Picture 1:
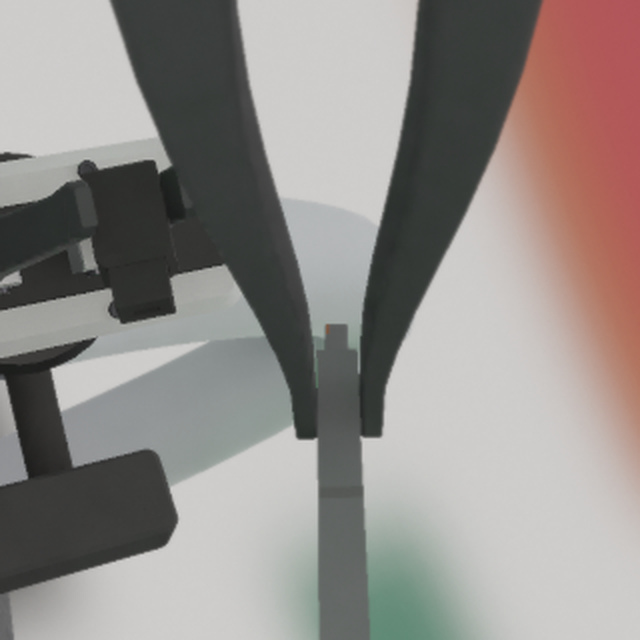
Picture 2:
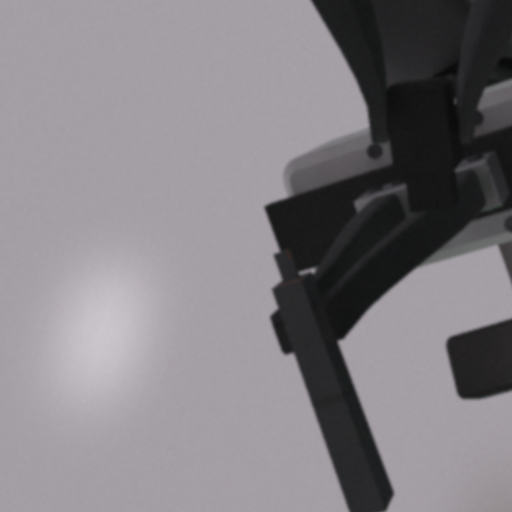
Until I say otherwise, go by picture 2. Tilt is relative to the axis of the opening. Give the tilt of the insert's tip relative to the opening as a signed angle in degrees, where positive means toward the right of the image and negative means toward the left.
-11°
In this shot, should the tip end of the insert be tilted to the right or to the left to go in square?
It should be tilted to the right.
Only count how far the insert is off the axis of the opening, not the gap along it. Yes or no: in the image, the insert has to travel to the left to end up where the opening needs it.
No
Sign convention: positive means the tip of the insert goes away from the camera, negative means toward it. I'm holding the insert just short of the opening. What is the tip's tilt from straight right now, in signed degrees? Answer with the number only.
4
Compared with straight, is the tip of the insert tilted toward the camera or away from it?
The tip is tilted 4° away from the camera.
